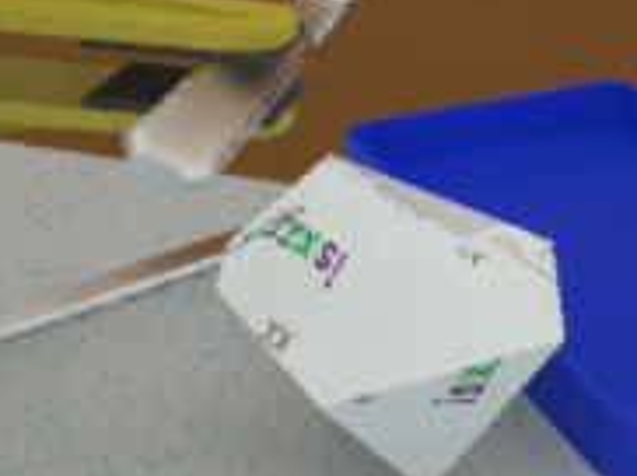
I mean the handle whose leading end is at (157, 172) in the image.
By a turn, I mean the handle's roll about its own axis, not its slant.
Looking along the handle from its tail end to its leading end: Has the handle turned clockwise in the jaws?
no
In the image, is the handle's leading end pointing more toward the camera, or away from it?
toward
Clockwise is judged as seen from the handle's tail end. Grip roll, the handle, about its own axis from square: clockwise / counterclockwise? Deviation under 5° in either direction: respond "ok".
counterclockwise
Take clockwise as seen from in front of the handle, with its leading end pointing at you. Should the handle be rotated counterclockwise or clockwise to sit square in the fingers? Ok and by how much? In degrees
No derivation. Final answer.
counterclockwise, 25.9°
